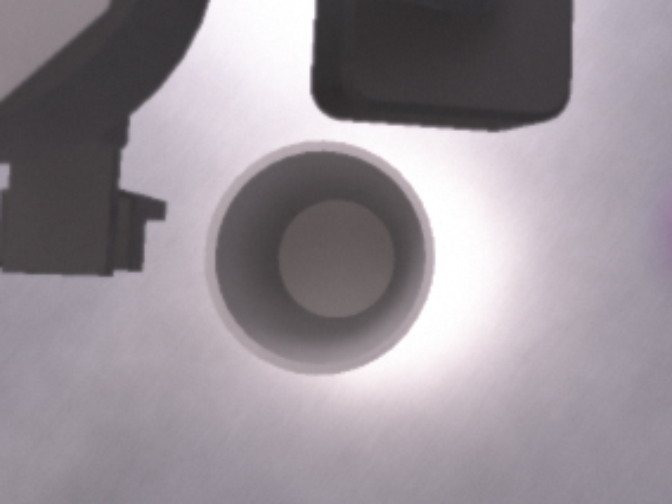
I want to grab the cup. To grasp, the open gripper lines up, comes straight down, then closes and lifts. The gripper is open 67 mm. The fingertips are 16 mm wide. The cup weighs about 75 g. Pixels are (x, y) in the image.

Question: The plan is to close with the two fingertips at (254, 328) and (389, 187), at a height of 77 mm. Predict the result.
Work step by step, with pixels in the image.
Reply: Way in: a finger hits the cup at (255, 350).
Answer: A finger hits the cup on the way in.
